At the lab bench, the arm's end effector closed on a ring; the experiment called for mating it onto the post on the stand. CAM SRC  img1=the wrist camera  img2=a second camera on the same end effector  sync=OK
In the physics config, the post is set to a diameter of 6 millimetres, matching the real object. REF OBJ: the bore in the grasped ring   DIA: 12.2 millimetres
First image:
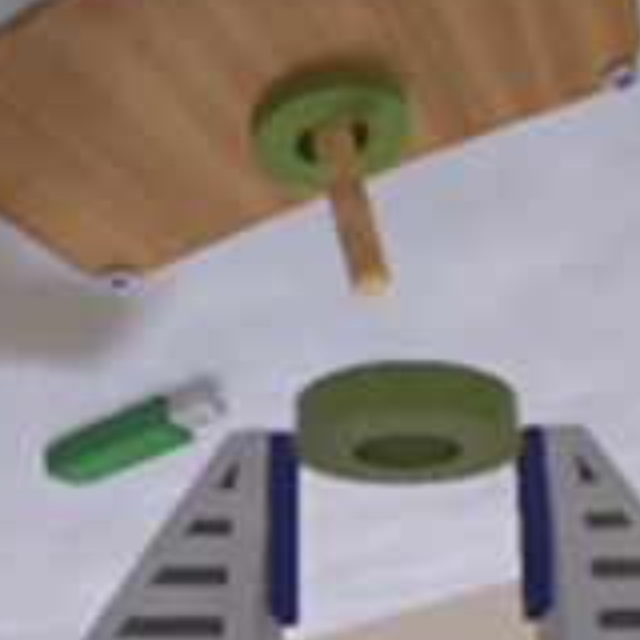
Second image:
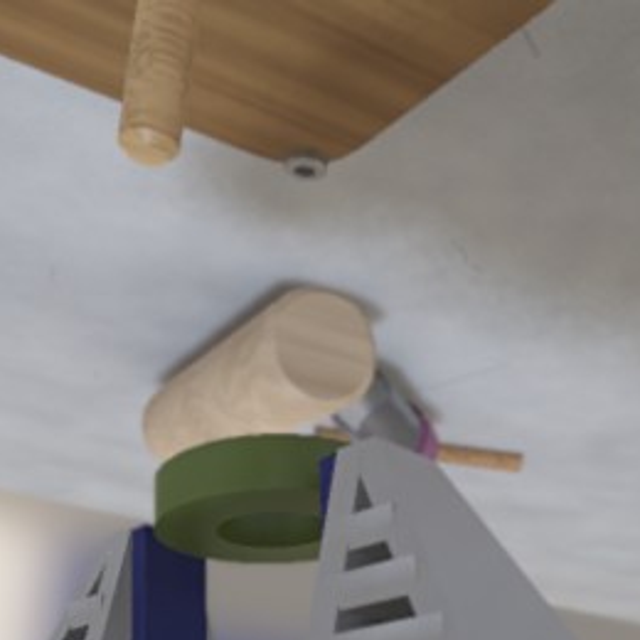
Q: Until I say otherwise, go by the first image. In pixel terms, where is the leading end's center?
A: [406, 404]
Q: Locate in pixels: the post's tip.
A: [372, 289]
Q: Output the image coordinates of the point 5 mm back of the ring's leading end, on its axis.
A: [407, 447]
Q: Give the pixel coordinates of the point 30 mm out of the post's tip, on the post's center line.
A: [424, 484]
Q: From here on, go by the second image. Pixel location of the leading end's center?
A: [273, 479]
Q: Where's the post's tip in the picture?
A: [146, 155]
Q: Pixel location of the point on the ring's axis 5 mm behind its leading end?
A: [274, 524]
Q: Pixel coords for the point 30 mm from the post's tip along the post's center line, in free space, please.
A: [100, 465]
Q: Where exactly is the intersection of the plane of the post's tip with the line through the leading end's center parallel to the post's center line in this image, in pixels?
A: [305, 238]
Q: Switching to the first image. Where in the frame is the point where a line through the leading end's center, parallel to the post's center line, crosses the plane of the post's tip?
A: [354, 211]
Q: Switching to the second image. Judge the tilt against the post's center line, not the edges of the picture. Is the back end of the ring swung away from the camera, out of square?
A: No
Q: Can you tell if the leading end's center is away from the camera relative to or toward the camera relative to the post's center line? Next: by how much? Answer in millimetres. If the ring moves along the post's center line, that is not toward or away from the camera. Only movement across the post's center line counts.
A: Away, 11.9 mm
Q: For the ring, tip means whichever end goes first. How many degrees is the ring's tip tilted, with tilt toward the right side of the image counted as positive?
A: -7.7°
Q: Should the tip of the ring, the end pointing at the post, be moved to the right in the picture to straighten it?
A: Yes
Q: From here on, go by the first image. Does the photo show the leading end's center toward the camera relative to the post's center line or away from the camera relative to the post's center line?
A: Toward
